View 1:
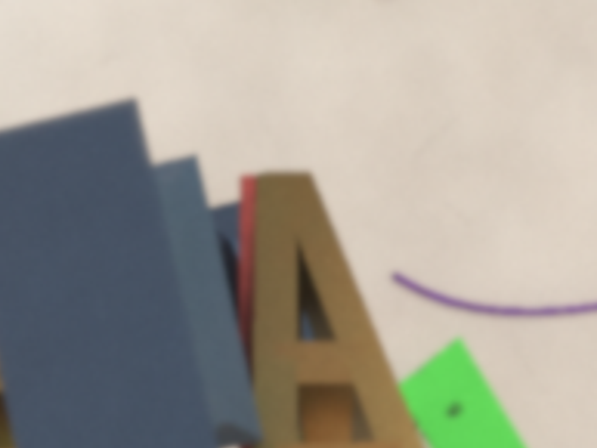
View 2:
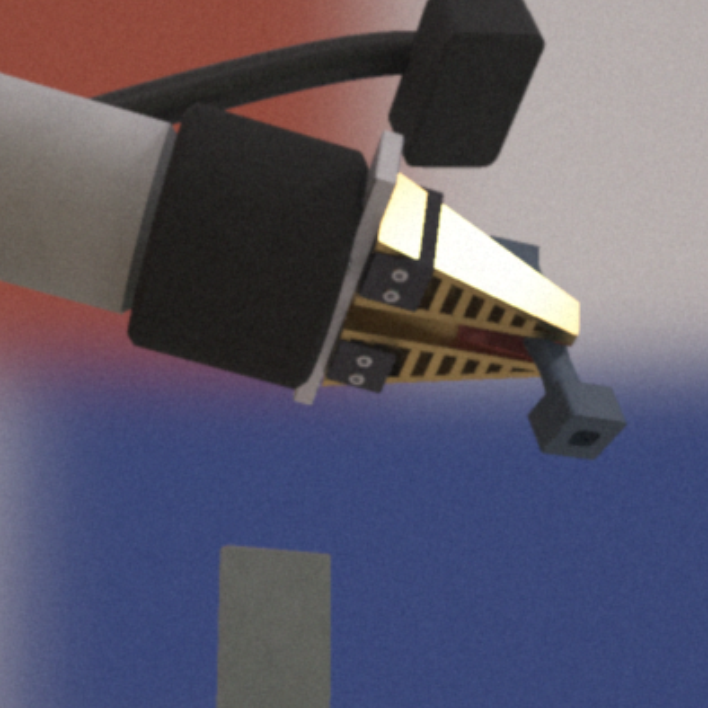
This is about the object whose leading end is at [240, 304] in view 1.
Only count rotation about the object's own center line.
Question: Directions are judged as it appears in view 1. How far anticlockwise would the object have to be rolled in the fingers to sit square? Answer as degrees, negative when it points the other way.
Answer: -12
